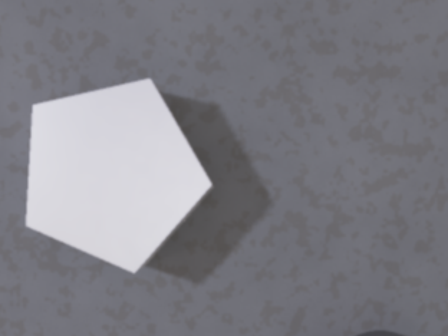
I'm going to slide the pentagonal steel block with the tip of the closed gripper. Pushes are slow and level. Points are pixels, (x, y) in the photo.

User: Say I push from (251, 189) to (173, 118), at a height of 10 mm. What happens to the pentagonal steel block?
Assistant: It slides, and turns counterclockwise by about 25° (seen from above).
